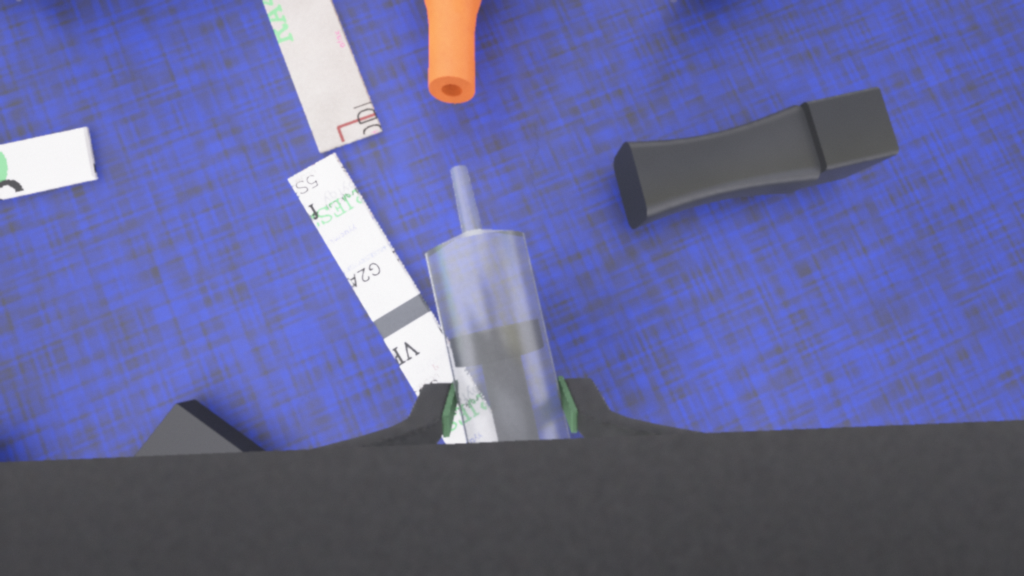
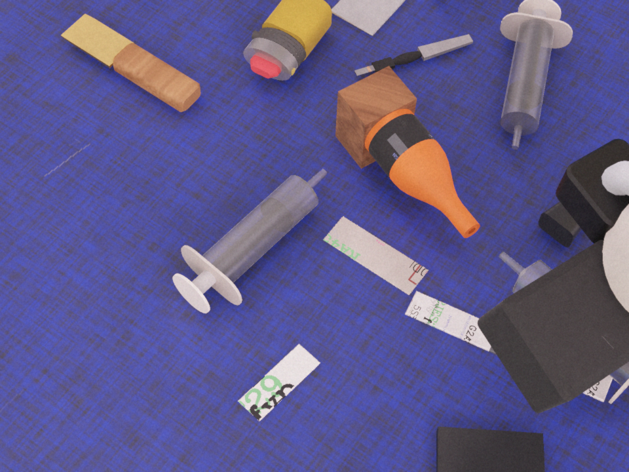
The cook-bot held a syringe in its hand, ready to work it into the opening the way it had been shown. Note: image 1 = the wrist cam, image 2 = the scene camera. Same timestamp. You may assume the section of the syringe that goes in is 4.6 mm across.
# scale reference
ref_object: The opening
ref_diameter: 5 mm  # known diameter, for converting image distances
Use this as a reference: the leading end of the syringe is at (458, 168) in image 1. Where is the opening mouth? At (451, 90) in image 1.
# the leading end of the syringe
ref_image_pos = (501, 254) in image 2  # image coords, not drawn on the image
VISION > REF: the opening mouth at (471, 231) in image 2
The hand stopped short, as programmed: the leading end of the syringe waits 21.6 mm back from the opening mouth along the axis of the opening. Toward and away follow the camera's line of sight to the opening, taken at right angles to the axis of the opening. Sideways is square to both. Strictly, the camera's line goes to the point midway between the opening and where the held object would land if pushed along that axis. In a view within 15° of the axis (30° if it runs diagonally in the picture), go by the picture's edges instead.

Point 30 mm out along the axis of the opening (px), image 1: (451, 212)
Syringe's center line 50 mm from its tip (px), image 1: (507, 389)
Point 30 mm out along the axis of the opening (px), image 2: (505, 272)
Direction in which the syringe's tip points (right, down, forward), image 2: [-0.70, -0.64, 0.31]
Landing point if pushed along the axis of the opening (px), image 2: (476, 224)
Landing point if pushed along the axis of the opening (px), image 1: (458, 76)
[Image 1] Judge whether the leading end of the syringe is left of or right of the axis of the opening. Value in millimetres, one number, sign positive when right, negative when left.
+2
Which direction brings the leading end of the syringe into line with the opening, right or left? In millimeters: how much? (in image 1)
Left, 2 mm
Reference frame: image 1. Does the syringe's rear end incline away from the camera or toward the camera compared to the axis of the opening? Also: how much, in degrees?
Away, 0.9 degrees
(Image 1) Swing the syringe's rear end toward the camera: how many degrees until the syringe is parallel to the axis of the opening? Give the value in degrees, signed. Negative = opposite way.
+0.9
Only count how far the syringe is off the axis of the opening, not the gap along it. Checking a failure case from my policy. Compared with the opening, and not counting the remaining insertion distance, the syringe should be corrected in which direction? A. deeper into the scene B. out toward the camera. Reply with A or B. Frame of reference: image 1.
A
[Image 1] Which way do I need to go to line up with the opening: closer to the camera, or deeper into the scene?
Deeper into the scene.
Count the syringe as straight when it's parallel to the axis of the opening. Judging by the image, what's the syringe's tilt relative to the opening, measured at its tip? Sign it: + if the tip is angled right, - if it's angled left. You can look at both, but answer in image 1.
-12.2°
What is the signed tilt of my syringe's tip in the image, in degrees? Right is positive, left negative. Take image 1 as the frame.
-12.2°
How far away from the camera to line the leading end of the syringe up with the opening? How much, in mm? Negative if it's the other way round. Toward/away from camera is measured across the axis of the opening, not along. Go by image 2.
+4
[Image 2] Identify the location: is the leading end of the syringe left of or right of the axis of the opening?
Right
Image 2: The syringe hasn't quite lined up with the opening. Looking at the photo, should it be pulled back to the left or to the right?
It should be pulled back to the left.
